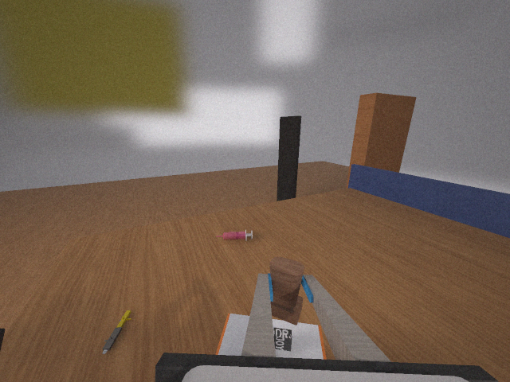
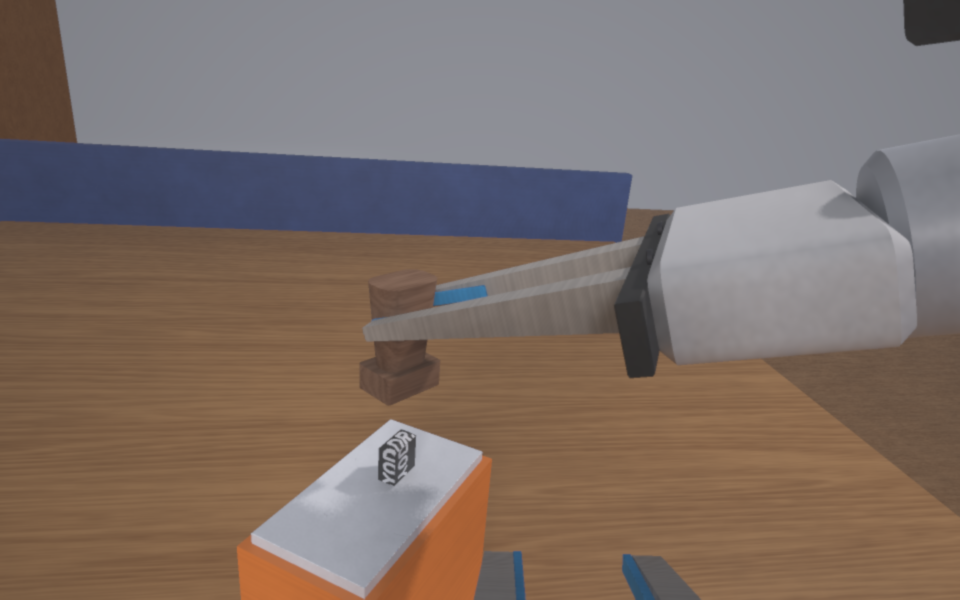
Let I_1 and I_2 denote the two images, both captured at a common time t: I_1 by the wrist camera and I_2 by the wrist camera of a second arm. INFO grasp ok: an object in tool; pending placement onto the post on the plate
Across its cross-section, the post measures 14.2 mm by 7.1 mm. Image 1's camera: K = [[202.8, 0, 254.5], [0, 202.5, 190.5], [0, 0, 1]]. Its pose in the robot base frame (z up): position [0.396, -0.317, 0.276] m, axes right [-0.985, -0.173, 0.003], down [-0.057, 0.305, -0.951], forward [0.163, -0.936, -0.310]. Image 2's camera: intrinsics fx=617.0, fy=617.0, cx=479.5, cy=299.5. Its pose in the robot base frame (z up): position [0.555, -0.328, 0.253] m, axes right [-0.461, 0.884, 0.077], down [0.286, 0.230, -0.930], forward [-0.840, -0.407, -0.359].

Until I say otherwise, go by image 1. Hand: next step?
Twist the object 17 deg counterclockwise, as seen from its rear end. Then push it straight on.
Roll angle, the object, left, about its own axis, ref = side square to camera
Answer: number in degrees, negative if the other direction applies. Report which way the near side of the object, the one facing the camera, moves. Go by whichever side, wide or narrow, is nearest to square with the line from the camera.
+15
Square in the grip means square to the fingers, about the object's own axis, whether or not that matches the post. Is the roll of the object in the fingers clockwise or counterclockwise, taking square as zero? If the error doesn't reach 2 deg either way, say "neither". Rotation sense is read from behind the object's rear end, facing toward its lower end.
Clockwise
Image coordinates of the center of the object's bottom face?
x=283, y=310
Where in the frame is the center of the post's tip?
x=282, y=331
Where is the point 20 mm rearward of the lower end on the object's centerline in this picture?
x=285, y=288
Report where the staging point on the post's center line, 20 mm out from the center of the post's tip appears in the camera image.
x=283, y=311
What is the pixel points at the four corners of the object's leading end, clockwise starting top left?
x=272, y=296, x=302, y=307, x=296, y=326, x=264, y=312
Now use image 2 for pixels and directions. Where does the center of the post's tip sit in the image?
x=397, y=437
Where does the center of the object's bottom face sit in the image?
x=399, y=386
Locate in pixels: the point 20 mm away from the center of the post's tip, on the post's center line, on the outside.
x=399, y=389
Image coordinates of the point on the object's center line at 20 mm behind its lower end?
x=401, y=334
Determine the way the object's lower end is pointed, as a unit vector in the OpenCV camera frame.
[-0.08, 0.93, 0.36]
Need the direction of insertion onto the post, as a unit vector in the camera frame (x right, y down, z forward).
[-0.08, 0.93, 0.36]
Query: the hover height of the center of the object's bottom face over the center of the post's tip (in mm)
21
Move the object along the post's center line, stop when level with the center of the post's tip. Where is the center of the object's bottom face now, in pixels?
x=397, y=437
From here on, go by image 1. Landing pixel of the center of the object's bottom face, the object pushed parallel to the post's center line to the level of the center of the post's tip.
x=282, y=331
